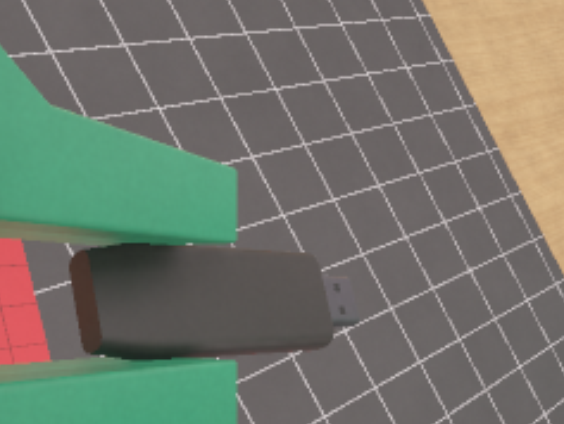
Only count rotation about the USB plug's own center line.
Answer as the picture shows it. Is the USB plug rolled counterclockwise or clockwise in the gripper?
counterclockwise
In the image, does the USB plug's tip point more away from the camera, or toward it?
away
